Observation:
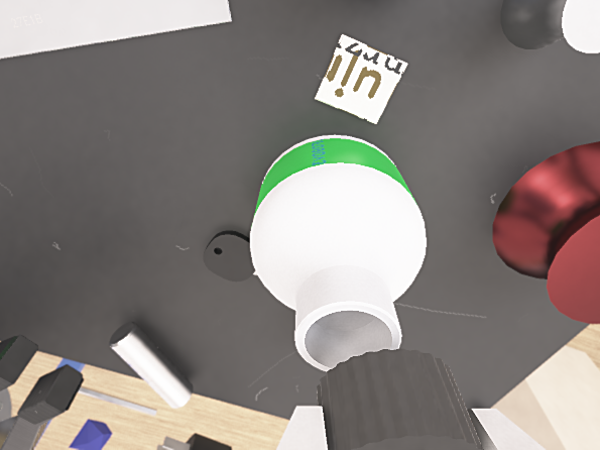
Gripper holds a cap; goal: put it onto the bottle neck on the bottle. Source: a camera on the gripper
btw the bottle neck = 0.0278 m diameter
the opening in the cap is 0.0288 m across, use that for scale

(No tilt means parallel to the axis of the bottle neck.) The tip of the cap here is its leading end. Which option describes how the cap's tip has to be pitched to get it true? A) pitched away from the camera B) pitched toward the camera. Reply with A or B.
A
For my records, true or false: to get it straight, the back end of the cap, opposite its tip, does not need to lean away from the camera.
True
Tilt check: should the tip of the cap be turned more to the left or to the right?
right
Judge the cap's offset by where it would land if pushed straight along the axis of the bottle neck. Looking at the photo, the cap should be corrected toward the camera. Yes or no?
Yes
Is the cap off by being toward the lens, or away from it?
Away from the lens, 6.8 mm.
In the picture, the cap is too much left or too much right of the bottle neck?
Too much right
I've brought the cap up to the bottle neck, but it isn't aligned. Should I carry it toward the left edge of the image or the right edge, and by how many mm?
The left edge, 6.9 mm
